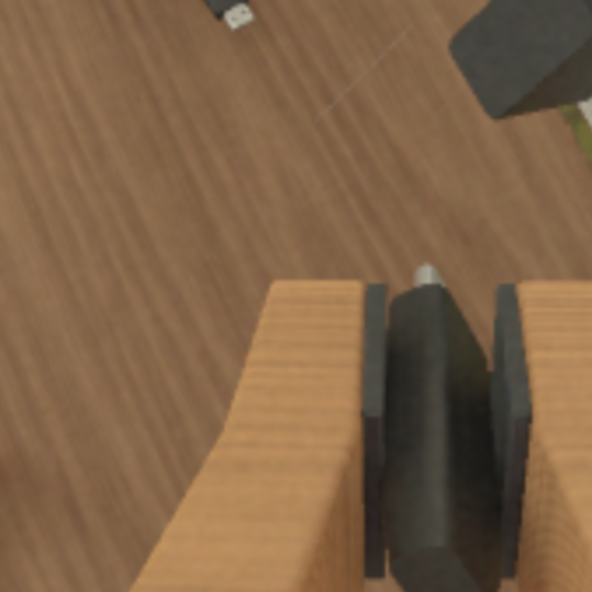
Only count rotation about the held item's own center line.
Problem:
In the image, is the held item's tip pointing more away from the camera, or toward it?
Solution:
Away
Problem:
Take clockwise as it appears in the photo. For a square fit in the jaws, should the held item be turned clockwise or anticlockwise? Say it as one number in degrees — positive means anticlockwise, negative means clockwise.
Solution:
-26.9
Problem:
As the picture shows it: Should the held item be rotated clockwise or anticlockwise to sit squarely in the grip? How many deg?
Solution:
Clockwise, 26.9°
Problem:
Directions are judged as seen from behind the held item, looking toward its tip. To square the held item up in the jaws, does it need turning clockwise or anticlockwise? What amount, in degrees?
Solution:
Clockwise, 26.9°
